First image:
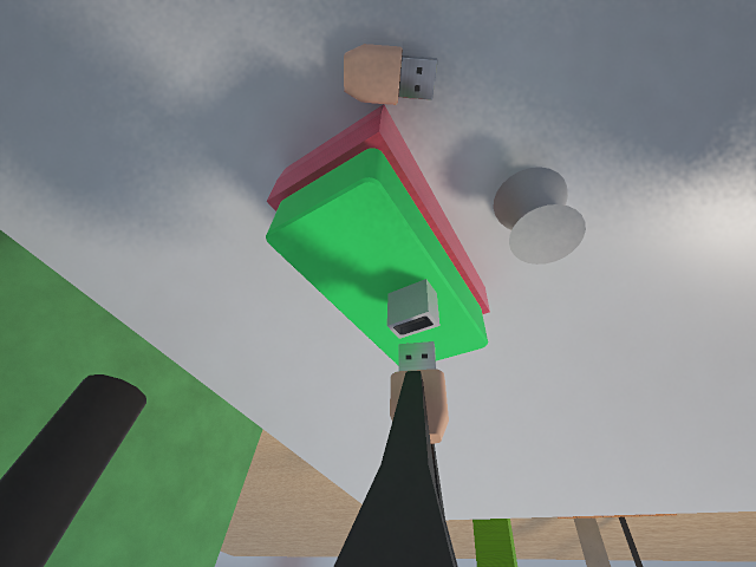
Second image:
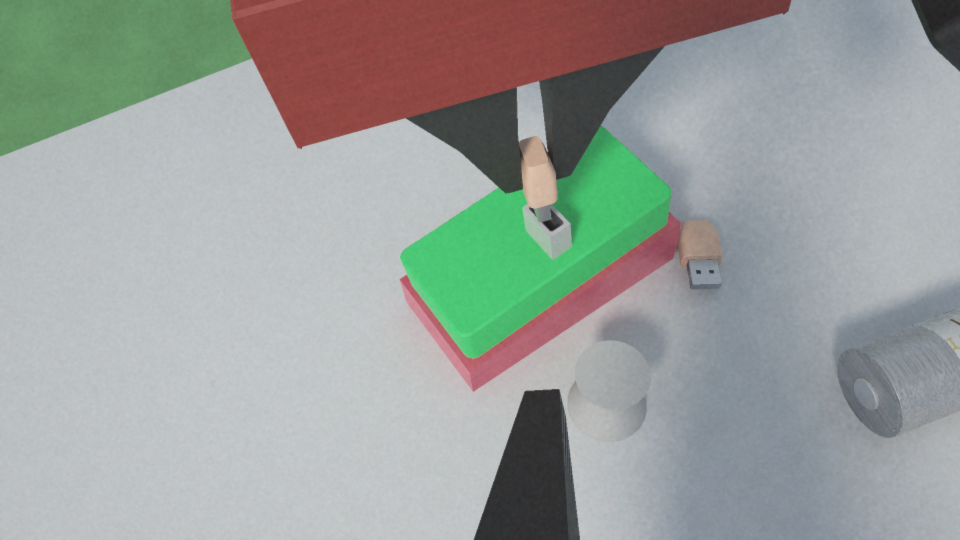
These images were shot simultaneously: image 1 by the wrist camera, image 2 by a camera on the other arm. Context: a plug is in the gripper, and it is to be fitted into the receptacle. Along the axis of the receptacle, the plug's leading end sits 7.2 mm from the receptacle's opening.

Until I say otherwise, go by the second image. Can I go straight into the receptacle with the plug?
No. Twist the plug 20° counterclockwise, as seen from its tail end. Move the plug 1.7 mm right and 1.2 mm away from the camera. Then guide it straight in.
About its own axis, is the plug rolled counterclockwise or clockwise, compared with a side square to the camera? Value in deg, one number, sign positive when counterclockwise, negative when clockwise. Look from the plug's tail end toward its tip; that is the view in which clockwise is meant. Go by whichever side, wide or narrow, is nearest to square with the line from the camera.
11
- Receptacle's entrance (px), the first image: (413, 325)
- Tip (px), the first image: (416, 345)
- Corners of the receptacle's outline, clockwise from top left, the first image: (393, 327), (426, 316), (432, 324), (401, 334)
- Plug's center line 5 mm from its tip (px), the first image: (417, 358)
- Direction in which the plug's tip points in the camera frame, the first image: [0.05, -0.72, 0.70]
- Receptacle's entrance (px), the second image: (546, 215)
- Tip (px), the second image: (540, 207)
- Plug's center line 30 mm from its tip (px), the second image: (533, 153)
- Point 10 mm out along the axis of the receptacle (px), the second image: (544, 199)
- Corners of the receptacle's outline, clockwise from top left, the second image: (529, 208), (541, 200), (563, 223), (551, 231)
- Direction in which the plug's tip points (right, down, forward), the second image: [0.14, 0.50, 0.86]
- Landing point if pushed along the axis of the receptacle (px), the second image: (541, 219)
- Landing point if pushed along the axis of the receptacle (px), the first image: (416, 328)
